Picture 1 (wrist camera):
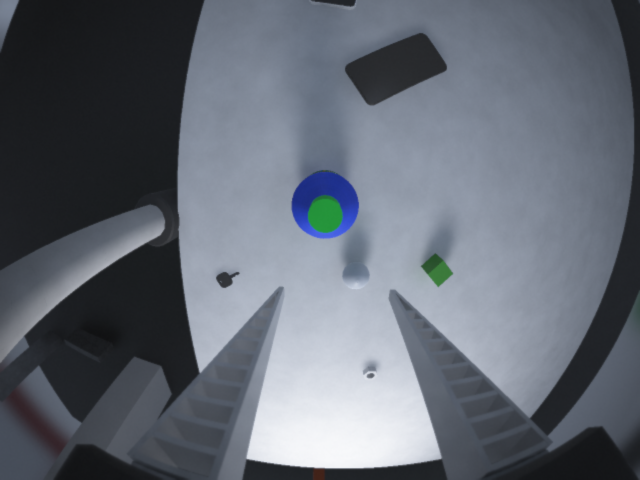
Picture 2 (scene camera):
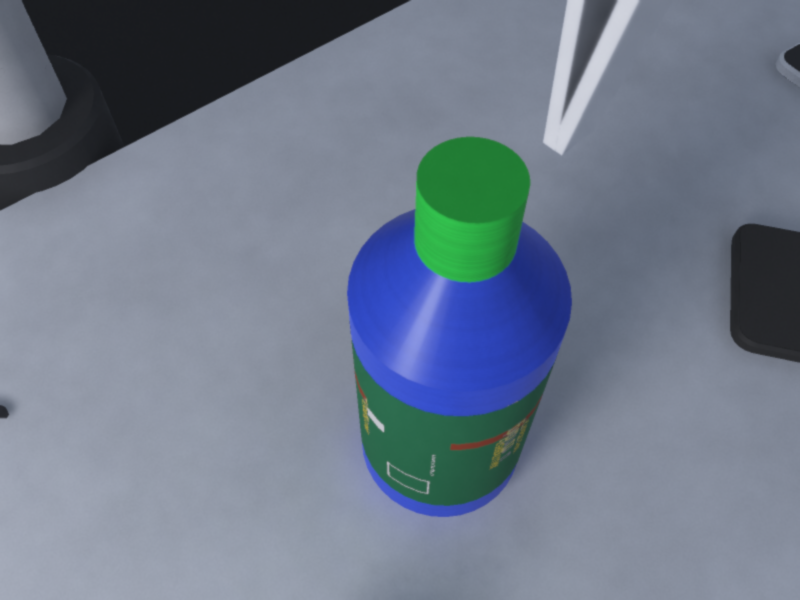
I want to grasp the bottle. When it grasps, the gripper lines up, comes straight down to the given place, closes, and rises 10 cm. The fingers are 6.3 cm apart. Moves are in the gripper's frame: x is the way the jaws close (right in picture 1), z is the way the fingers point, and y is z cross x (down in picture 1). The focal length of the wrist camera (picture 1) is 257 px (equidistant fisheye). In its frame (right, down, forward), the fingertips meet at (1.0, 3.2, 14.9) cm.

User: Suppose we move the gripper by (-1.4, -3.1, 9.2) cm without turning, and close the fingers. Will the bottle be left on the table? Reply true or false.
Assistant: false

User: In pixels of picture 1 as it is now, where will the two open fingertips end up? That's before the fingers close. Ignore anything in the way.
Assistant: (283, 211) and (353, 213)
